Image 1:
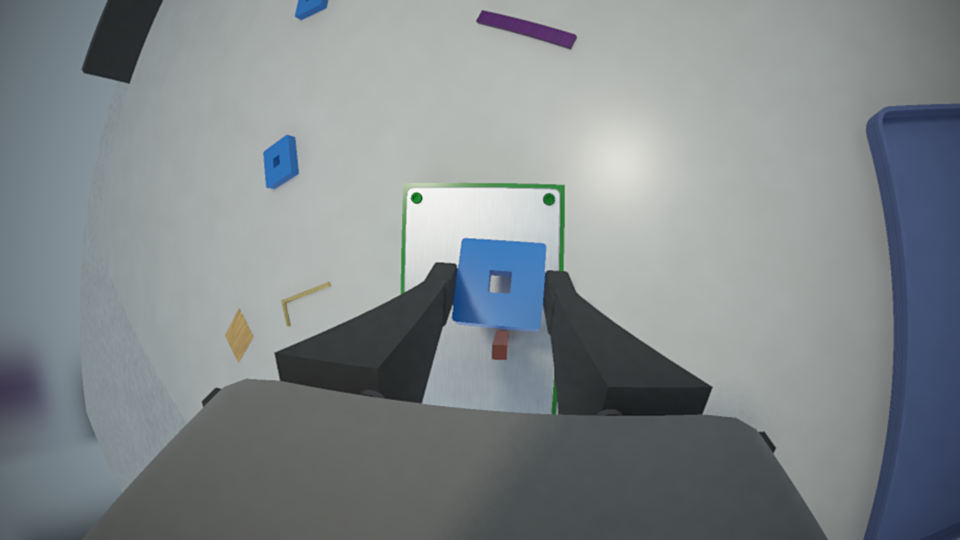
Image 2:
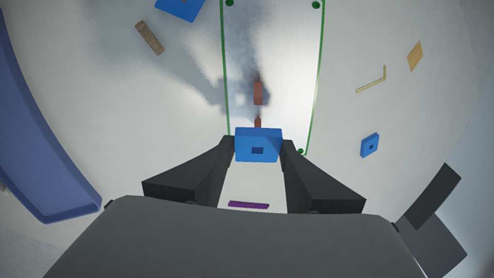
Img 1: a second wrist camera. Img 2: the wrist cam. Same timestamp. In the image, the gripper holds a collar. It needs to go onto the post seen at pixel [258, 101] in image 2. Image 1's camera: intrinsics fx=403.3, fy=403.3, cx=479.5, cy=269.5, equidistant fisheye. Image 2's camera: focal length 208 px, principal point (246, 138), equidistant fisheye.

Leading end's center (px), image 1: (501, 286)
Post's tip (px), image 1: (499, 352)
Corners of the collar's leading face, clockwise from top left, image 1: (464, 244), (545, 250), (539, 332), (454, 324)
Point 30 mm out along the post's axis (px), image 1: (495, 372)
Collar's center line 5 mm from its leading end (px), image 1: (500, 283)
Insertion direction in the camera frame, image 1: [0.09, -0.03, 1.00]
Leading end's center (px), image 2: (257, 141)
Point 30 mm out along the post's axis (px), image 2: (257, 122)
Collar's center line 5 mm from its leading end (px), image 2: (257, 147)
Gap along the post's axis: 9.7 mm
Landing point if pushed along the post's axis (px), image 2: (257, 134)
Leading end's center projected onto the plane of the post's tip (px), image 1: (502, 285)
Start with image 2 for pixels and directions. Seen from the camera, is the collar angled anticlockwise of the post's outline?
No
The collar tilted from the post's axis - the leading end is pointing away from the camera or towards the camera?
Towards
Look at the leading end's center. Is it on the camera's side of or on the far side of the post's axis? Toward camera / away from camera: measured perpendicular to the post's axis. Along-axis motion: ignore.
Far side
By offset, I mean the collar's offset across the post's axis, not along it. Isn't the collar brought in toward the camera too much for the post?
No
